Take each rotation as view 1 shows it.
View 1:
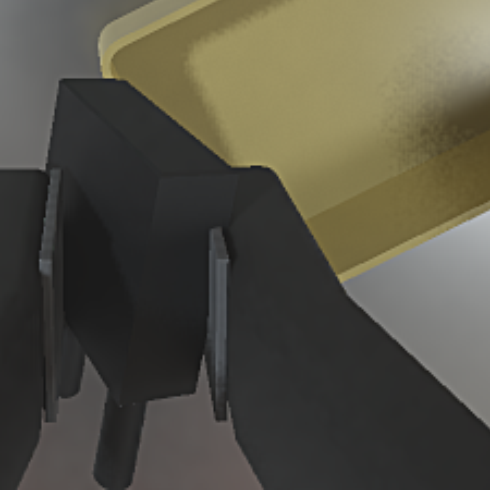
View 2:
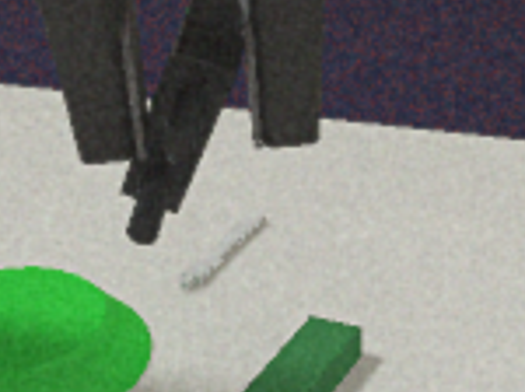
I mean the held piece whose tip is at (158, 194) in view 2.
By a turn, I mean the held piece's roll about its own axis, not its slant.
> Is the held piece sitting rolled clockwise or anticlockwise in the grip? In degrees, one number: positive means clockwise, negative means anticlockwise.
-24
